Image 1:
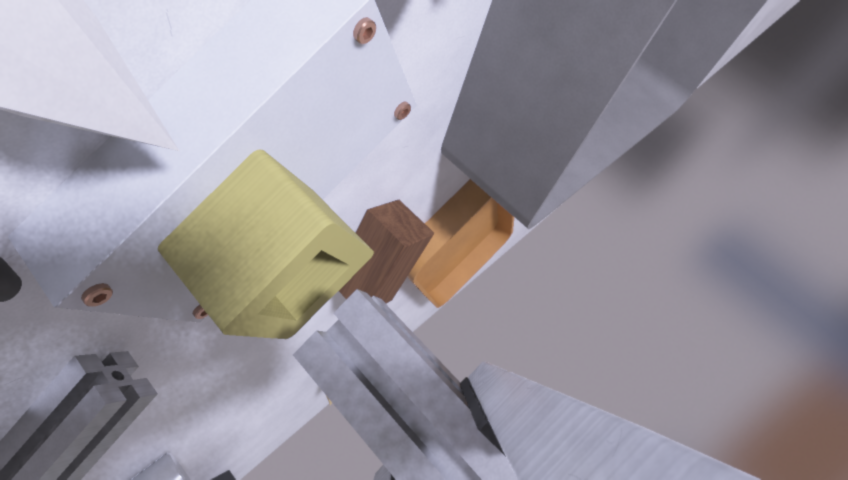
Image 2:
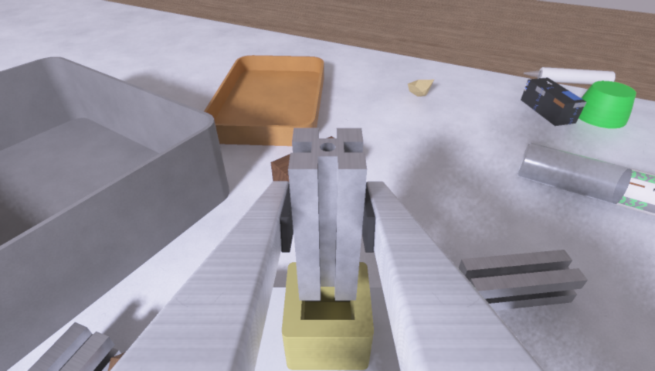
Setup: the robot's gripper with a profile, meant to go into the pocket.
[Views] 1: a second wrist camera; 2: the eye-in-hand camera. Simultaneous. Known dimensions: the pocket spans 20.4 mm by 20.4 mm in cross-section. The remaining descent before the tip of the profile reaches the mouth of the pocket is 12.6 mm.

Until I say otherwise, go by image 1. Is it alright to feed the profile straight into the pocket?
Yes. It's lined up and straight, so slide it straight in.

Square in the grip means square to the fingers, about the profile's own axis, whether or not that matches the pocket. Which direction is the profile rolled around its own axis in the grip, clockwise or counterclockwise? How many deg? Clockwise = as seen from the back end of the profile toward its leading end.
0 deg

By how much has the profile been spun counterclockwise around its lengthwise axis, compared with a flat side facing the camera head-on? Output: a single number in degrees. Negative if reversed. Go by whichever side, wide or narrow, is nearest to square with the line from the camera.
12
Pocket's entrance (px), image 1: (308, 287)
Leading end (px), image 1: (340, 324)
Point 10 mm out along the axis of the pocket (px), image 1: (333, 316)
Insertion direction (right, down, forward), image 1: [-0.69, -0.66, 0.29]
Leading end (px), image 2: (327, 276)
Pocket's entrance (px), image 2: (327, 296)
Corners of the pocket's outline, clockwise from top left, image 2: (303, 274), (352, 274), (354, 319), (300, 319)
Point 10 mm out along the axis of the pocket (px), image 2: (327, 280)
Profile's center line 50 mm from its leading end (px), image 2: (327, 170)
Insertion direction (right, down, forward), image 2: [0.00, 0.77, 0.64]
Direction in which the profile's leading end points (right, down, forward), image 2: [0.00, 0.77, 0.64]
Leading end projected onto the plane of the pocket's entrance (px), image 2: (327, 296)
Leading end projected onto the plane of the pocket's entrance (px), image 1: (308, 287)
